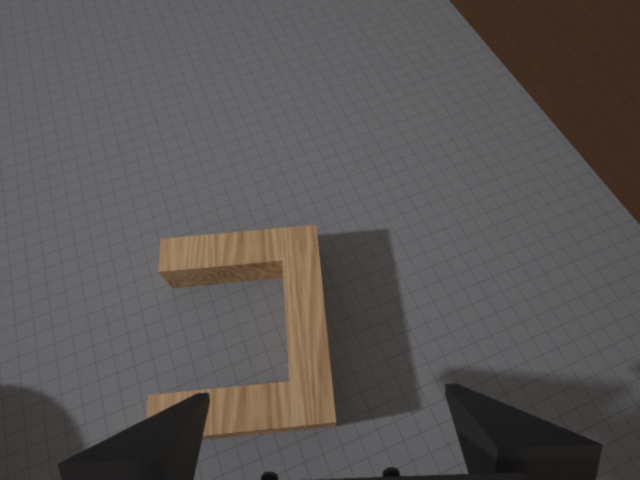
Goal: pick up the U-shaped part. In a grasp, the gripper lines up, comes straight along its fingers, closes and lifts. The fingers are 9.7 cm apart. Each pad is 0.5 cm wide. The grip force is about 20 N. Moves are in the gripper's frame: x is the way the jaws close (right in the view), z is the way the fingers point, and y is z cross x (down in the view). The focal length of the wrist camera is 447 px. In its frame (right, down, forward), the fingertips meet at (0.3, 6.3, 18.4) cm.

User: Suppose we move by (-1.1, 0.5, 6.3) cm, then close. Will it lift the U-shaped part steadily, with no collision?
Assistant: Yes.

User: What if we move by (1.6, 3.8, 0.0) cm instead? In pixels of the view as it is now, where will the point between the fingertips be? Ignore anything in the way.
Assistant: (366, 464)

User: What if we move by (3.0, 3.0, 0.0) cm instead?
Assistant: (398, 448)
